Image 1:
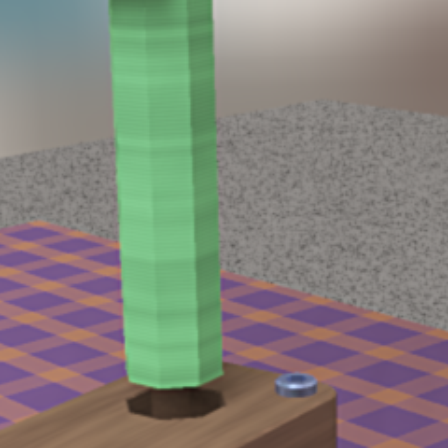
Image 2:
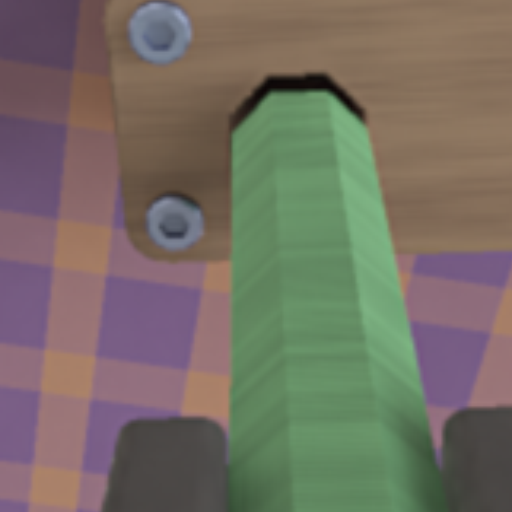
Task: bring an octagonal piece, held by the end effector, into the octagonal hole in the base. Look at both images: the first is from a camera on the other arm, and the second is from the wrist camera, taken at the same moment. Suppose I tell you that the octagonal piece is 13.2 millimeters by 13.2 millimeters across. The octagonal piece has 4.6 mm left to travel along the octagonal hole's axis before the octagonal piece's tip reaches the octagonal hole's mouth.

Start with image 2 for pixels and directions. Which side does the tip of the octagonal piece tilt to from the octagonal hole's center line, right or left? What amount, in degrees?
0 deg
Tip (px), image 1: [174, 371]
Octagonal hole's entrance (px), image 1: [175, 401]
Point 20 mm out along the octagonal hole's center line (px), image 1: [170, 267]
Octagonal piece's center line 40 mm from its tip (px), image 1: [163, 89]
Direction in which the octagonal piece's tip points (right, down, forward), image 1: [0.04, 0.94, 0.35]
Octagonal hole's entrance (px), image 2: [297, 139]
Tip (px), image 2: [300, 157]
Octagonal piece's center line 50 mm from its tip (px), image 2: [328, 445]
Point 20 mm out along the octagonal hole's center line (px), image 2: [305, 224]
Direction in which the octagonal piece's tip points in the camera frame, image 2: [-0.01, -0.55, 0.83]
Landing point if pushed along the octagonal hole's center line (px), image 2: [298, 139]
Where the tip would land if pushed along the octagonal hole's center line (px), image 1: [175, 401]
